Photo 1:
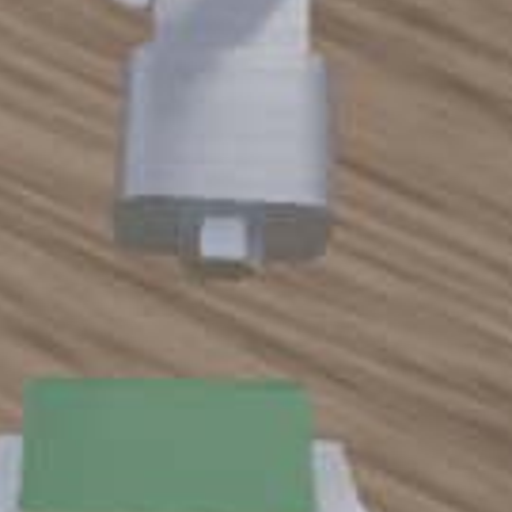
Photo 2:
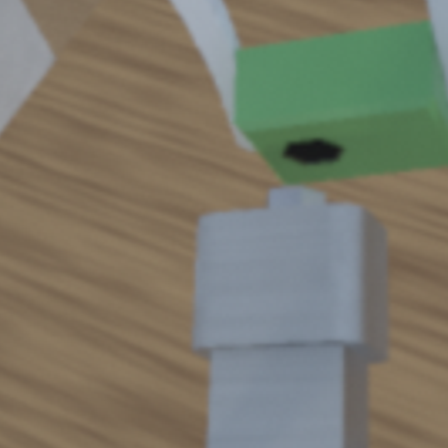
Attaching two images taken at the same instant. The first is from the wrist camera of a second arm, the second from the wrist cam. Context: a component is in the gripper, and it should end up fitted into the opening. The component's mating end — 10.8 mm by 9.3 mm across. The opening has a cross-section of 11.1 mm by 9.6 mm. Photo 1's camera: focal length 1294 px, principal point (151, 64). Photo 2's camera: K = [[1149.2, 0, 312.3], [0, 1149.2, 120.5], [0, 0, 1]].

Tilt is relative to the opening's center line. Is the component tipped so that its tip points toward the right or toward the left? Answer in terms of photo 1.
Its tip points toward the left.
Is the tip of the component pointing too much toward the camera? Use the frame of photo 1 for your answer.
Yes
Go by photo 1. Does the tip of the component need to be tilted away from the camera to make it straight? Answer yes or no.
yes
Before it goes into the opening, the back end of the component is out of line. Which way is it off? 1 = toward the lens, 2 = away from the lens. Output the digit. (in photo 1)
2
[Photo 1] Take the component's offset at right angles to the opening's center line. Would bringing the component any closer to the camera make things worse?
Yes
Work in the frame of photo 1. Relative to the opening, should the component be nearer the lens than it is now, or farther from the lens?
Farther
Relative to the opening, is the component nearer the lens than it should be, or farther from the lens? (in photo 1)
Nearer
